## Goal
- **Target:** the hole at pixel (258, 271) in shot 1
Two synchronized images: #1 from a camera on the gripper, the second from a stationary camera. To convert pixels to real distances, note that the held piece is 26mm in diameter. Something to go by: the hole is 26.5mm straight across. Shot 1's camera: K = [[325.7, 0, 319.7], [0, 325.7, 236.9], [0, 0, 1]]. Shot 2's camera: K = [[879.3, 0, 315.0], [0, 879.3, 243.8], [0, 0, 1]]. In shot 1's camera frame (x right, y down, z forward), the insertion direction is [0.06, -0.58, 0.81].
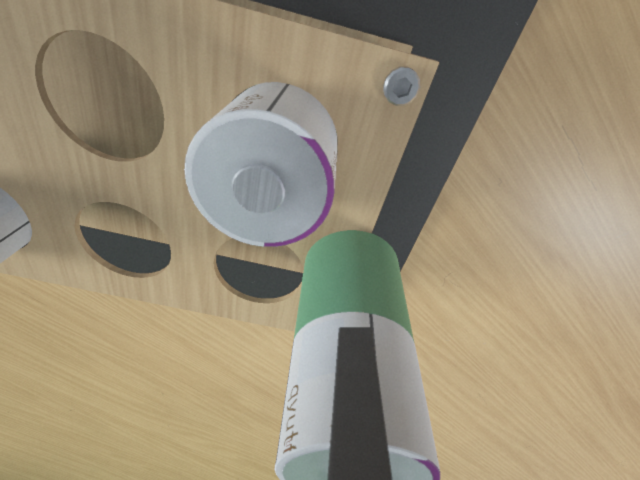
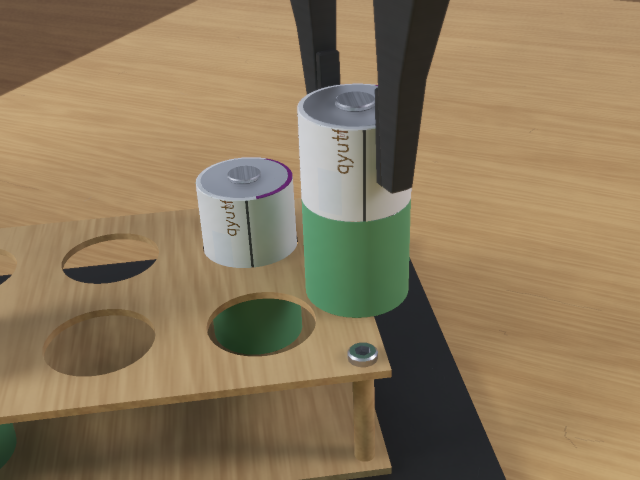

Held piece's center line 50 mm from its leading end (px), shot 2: [355, 104]
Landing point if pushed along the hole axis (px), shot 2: [356, 289]
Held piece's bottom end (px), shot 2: [356, 288]
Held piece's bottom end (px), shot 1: [350, 266]
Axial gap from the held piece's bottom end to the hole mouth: 0 mm
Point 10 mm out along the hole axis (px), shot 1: [250, 296]
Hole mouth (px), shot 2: [261, 322]
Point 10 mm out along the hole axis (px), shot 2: [258, 288]
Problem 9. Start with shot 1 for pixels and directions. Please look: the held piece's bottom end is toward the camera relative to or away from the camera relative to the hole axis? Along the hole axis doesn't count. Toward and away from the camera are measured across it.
Toward
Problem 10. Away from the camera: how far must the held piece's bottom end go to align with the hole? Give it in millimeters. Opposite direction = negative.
7
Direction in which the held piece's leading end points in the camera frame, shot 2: [0.03, 0.85, 0.53]
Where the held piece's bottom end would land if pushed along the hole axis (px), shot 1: [350, 265]
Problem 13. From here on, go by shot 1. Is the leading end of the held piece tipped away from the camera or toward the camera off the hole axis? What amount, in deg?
Toward, 1.4°
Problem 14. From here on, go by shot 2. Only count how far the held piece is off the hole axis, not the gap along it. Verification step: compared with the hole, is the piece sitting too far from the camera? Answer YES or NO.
YES
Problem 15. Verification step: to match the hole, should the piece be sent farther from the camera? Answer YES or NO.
NO
